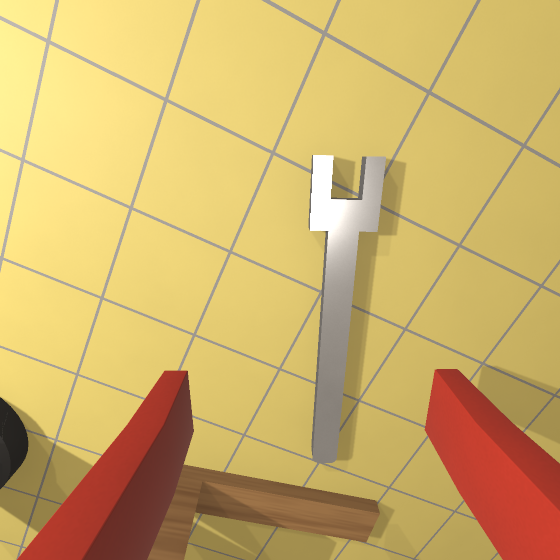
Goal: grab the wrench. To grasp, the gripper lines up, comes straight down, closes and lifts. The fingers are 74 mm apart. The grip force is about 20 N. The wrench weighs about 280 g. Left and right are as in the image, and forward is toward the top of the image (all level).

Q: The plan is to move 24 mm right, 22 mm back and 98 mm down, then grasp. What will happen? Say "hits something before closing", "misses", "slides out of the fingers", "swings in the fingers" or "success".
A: success

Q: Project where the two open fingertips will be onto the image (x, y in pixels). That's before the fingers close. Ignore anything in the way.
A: (272, 324) and (395, 323)

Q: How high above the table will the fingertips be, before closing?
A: 5 mm

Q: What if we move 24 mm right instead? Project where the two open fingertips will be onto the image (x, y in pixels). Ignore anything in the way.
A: (269, 401) and (507, 400)

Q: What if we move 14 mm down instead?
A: (200, 375) and (412, 374)

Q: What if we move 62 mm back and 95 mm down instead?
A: (235, 384) and (352, 383)

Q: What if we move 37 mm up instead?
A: (149, 518) and (502, 515)

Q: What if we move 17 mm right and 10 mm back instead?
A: (246, 426) and (478, 425)

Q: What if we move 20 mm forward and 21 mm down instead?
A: (200, 315) and (412, 314)

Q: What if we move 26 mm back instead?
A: (197, 466) and (418, 464)
